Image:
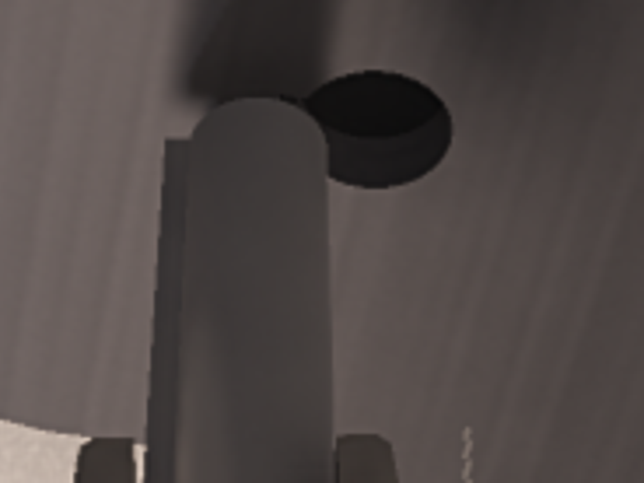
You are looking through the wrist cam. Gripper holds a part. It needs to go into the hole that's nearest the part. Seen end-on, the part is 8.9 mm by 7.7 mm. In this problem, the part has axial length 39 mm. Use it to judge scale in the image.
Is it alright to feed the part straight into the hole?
Not yet. Twist the part 9.7 deg clockwise, as seen from its rear end. Move the part 6.5 mm to the right. Then guide it straight in.

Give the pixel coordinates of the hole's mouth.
(374, 130)

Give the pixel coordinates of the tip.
(257, 147)

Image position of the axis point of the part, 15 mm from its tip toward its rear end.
(254, 353)

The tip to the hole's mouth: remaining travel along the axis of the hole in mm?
1.9 mm

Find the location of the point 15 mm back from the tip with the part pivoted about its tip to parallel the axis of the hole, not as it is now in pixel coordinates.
(247, 359)

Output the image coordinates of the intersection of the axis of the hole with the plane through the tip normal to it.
(374, 154)

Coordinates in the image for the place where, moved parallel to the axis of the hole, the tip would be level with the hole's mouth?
(258, 123)
